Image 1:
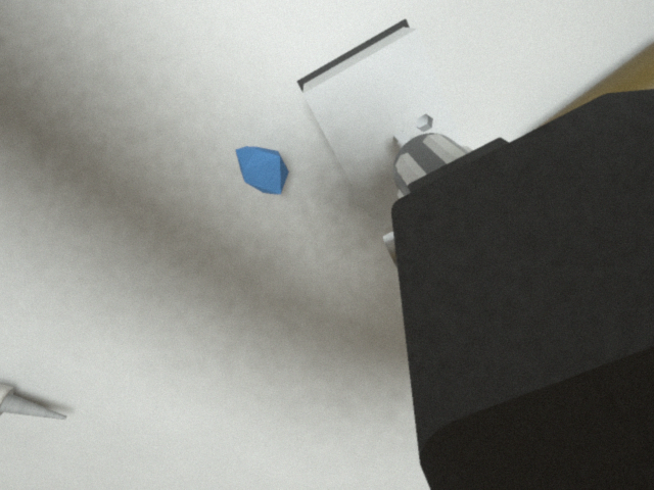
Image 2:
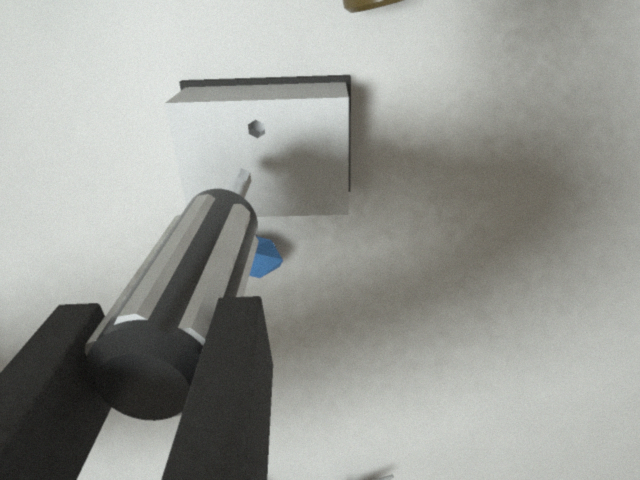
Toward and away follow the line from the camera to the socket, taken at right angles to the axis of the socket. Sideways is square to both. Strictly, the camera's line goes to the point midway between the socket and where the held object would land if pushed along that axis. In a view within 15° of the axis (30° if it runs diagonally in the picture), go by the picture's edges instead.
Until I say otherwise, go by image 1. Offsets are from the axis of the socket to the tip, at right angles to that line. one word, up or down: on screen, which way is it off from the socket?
down
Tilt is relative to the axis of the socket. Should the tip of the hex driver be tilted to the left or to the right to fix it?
The tip should be tilted to the right.
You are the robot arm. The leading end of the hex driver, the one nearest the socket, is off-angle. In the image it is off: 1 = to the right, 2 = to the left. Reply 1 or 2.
2
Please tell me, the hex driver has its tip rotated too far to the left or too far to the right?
Too far to the left.
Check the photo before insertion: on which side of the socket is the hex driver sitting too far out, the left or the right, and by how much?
The left, 13 mm
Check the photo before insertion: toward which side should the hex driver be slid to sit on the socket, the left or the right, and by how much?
The right, 13 mm
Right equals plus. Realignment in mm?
13 mm
